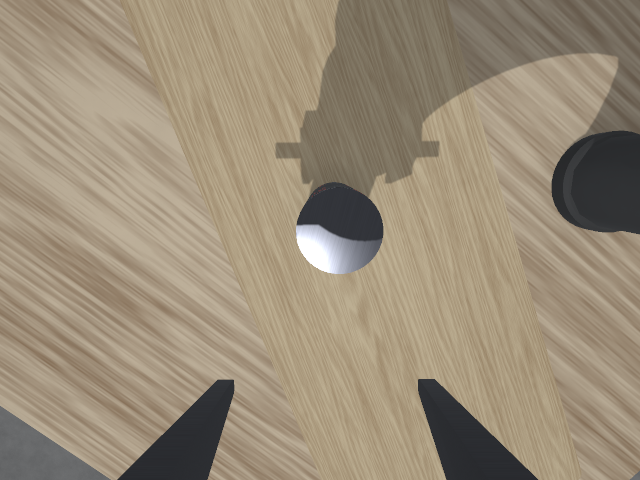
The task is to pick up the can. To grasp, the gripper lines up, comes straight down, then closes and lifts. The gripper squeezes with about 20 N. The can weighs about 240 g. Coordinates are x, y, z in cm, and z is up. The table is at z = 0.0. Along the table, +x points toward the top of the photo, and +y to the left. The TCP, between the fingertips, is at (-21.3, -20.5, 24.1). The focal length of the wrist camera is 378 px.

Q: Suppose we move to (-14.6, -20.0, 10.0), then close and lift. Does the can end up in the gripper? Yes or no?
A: No
